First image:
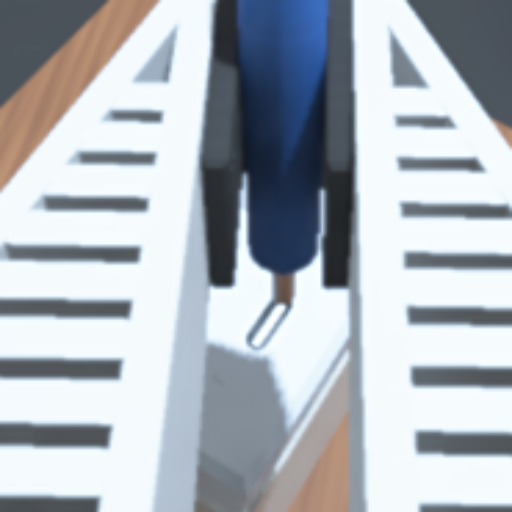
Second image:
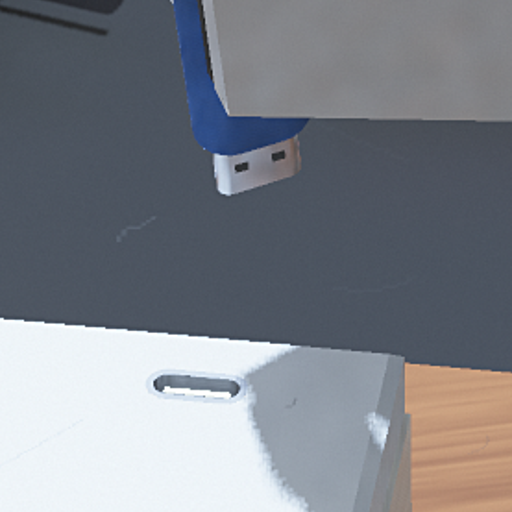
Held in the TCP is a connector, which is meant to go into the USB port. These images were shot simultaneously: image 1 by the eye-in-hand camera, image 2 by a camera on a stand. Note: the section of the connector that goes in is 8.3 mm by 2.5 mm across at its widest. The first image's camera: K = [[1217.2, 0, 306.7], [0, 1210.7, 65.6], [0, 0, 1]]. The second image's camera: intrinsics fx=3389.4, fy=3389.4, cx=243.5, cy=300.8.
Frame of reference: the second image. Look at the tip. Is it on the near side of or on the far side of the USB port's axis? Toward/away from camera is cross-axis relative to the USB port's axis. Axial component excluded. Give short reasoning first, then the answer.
The second image: tip at [259, 178], USB port at [196, 386]
The first image: tip at [284, 273], USB port at [269, 321]
Let g be the gap along the axis, d the offset away from the second image's camera, and s the offset to the right in the second image
s ≈ 7.1 mm
In the second image it looks 19.3 mm out along the axis: 0.76 g + 0.65 d - 0.01 s = 19.3
In the first image it looks 0.6 mm across the axis (right is positive): 0.99 d - 0.16 s = 0.6
Solving: g = 24.0 mm, d = 1.8 mm
=> Far side

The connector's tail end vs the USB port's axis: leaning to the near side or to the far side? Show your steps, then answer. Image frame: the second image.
If it were straight, the connector would be seen about 53° from end-on
It's seen about 46° from end-on
Its tail end leans 53 - 46 = 7° to the near side, so its tip points to the far side
=> Near side

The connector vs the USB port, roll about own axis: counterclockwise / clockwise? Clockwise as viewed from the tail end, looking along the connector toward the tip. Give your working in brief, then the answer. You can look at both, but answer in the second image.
Across its tip, its midline runs from [218, 190] to [299, 165]
Matched to the USB port, that would run from [217, 175] to [301, 180]
So it's rolled about 29° counterclockwise
=> Counterclockwise

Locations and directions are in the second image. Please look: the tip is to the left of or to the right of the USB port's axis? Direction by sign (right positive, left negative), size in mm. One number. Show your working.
Tip at [259, 178], USB port at [196, 386]
Gap along the axis ≈ 24.1 mm
Pushed straight in, it lands at [268, 371]
Its miss has a component of 72.1 px right
Scale that way ≈ 10.1 px/mm
Offset = 72.1 / 10.1 = 7.1 mm
=> 7.1
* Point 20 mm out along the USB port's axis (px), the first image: [285, 233]
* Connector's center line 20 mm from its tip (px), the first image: [283, 143]
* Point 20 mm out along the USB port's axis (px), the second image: [186, 227]
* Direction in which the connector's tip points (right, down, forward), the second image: [0.10, 0.68, 0.72]
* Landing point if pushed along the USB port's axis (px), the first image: [264, 376]
